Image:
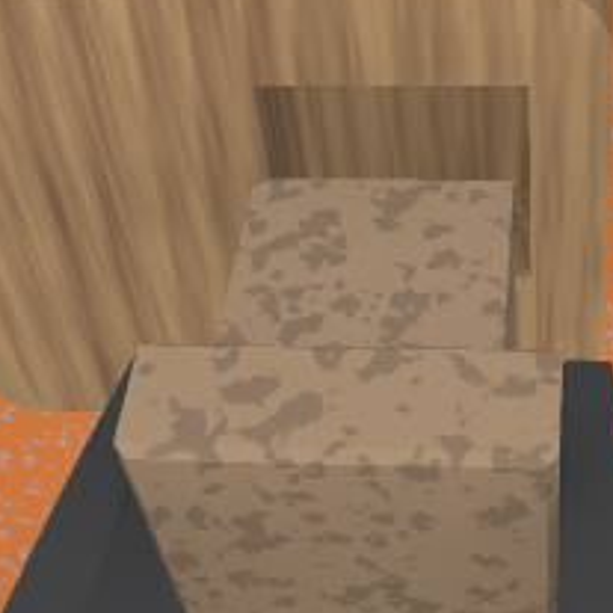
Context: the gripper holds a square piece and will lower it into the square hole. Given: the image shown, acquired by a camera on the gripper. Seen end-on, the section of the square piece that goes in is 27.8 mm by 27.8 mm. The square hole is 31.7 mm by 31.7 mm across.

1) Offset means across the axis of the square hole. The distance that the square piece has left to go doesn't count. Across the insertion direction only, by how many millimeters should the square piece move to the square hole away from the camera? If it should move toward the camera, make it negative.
+2 mm

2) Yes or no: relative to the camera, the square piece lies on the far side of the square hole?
No
